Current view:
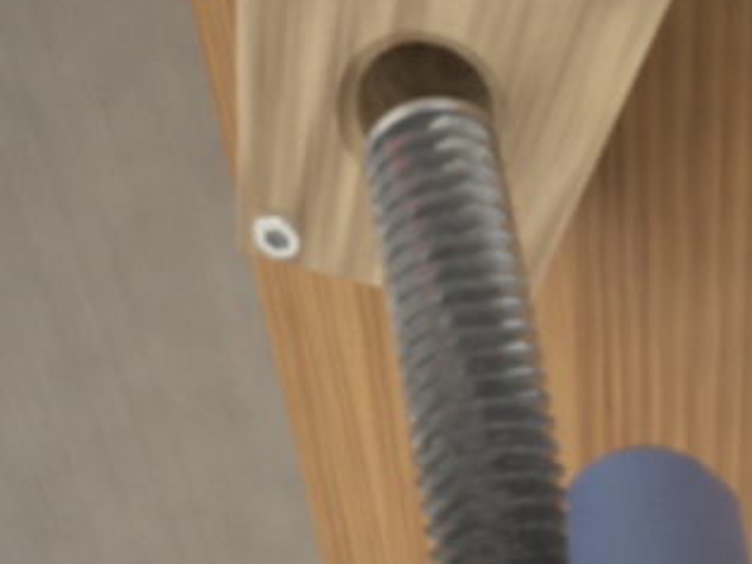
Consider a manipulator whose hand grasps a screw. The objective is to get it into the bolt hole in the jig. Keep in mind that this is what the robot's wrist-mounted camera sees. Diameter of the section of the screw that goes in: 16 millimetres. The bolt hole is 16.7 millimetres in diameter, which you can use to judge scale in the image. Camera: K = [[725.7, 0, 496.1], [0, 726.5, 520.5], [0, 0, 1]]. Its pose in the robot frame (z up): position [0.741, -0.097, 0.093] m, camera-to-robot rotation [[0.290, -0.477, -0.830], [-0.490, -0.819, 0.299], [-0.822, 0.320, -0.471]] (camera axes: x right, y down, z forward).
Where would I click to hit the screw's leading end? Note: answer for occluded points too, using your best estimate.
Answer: [430, 147]
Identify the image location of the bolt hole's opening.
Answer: [424, 125]
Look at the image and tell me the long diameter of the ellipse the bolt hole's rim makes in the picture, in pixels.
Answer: 147 px
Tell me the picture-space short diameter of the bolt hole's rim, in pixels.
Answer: 132 px
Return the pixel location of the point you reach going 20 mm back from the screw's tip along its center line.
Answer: [459, 306]
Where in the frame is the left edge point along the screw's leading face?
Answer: [367, 148]
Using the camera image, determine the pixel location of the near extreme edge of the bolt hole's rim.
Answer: [434, 52]
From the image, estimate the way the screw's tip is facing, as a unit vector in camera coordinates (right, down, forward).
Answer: [-0.18, -0.97, 0.19]
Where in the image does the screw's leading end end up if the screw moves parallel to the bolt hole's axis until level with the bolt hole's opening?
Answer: [434, 124]
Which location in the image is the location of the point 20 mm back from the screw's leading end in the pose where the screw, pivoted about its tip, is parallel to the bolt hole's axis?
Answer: [414, 266]
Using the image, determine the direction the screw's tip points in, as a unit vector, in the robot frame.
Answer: [0.25, 0.93, -0.26]
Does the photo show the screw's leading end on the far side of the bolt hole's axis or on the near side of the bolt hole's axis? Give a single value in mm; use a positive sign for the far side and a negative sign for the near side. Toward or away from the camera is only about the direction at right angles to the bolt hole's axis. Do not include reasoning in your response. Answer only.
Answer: -0.5
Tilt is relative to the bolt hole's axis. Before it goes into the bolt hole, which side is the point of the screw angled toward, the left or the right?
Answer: It's angled toward the left.
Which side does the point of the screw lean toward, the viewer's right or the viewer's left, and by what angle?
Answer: The viewer's left, 15.9°
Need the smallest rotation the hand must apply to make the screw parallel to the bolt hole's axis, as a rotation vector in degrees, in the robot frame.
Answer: [-17, 8, 12]
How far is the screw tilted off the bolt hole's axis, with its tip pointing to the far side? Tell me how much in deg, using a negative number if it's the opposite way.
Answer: -16.3
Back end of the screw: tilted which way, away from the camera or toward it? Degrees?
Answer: Away from the camera, 16.3°
